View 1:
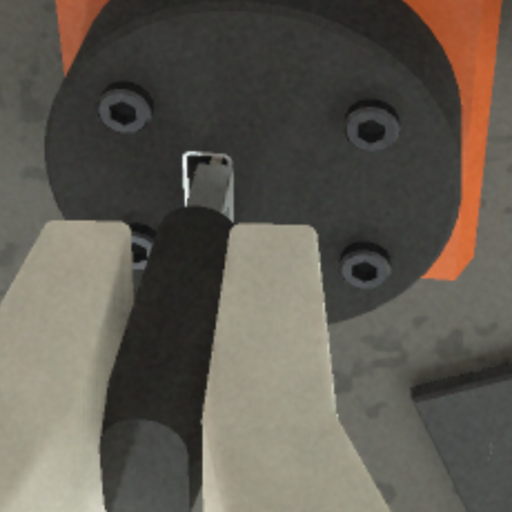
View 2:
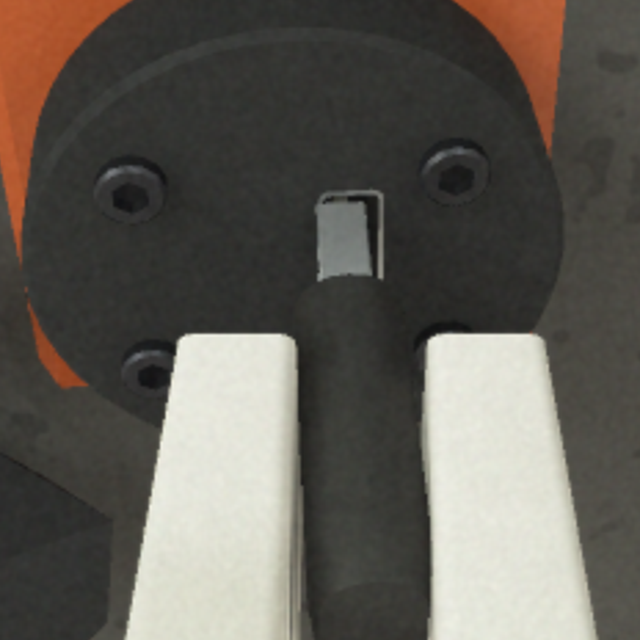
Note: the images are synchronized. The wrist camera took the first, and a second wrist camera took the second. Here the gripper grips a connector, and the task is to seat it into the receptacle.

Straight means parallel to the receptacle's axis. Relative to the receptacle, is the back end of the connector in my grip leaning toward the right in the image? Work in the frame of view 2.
No
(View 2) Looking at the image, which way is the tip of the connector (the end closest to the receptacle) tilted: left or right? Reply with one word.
right
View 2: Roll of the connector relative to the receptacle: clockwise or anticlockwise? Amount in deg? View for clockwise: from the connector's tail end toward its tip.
0°
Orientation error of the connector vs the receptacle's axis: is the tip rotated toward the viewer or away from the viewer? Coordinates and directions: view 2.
Toward
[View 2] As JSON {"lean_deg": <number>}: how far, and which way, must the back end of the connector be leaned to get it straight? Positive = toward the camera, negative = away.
{"lean_deg": 5}
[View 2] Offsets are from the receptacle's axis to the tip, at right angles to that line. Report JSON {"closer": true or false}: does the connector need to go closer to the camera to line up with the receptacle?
{"closer": false}
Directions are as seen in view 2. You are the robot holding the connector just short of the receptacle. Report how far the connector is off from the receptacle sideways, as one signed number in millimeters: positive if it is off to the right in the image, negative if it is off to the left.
-1 mm
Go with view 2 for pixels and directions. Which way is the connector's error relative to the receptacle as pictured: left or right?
Left
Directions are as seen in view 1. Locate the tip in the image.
(216, 203)
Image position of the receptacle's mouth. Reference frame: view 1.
(208, 195)
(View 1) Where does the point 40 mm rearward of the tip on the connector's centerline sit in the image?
(150, 458)
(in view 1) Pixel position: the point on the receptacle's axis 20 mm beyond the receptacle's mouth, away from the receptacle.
(176, 314)
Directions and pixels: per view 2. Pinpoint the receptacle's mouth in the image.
(351, 248)
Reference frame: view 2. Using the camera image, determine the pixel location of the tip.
(340, 248)
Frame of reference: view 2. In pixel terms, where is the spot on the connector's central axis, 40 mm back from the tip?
(371, 611)
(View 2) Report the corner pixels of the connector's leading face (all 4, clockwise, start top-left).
(316, 202), (364, 199), (364, 291), (318, 293)
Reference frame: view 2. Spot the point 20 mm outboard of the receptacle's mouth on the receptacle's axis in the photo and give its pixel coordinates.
(371, 394)
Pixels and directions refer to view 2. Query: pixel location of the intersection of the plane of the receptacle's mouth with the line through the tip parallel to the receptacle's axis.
(340, 243)
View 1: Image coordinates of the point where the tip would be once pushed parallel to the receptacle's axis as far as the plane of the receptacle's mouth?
(217, 199)
